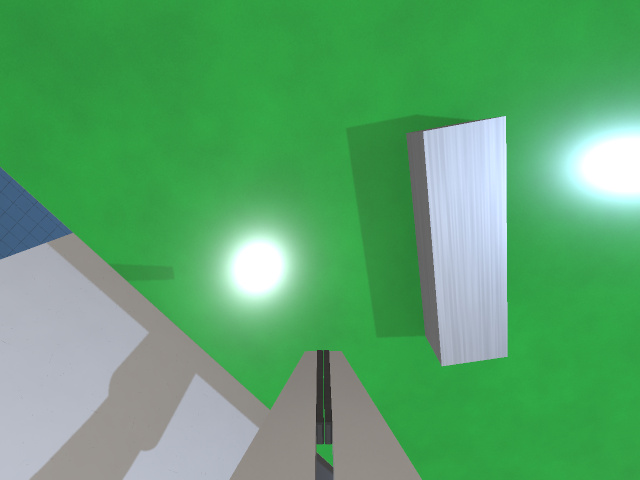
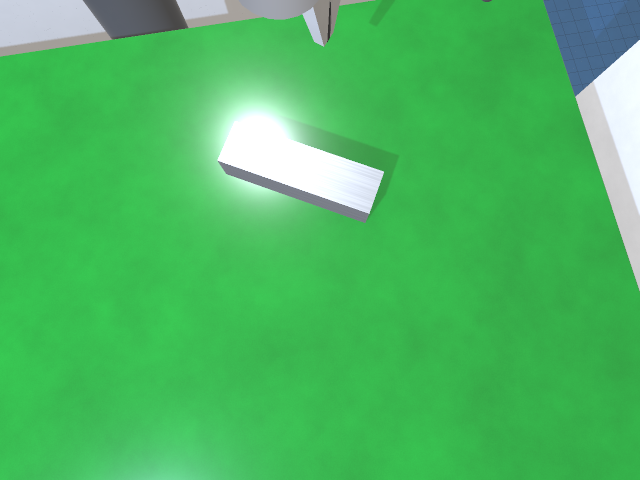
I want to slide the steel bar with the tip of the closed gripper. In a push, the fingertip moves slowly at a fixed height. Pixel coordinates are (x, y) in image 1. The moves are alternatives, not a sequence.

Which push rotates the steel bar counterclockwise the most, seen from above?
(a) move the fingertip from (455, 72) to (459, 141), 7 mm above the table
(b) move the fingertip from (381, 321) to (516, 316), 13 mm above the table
(b)

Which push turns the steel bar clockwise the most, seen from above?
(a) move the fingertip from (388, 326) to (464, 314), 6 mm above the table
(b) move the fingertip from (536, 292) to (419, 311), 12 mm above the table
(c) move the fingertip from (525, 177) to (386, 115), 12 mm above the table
(b)

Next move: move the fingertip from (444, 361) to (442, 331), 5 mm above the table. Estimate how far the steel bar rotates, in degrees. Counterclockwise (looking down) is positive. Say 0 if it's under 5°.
0

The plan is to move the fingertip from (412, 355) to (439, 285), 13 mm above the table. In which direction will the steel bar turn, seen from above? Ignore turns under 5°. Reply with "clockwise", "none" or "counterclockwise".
counterclockwise

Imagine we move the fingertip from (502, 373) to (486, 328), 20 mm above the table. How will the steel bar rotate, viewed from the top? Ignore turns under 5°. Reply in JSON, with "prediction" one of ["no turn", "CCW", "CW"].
{"prediction": "no turn"}

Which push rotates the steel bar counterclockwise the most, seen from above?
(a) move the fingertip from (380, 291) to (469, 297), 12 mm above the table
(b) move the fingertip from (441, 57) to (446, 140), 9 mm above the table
(a)
